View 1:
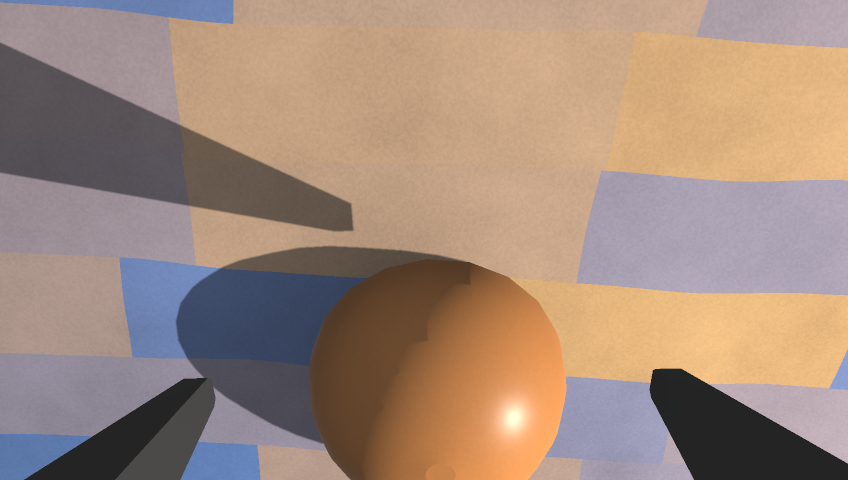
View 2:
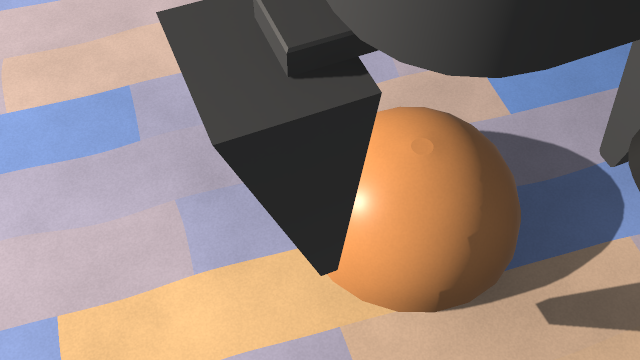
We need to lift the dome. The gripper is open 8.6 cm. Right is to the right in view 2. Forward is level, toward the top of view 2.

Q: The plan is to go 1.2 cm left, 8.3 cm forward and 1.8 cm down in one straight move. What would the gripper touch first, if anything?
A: Nothing
